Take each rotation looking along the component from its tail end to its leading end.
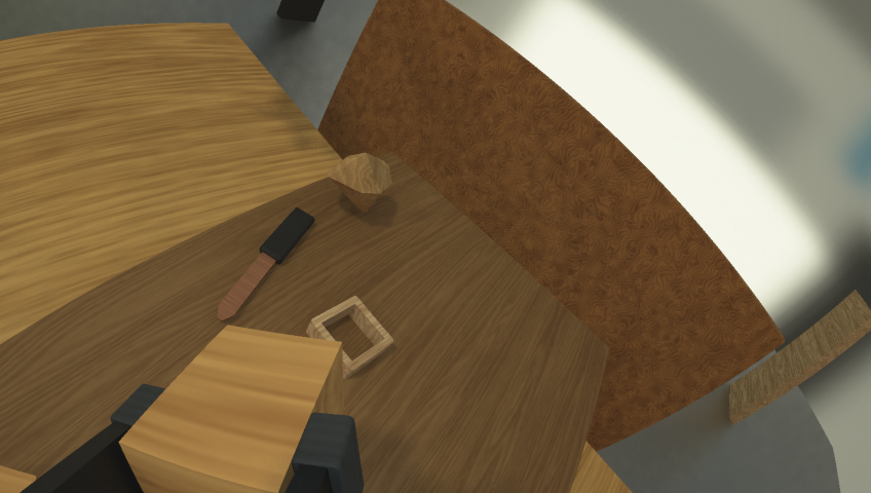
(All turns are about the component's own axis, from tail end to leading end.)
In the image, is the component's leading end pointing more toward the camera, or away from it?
away
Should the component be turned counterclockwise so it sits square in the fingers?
yes
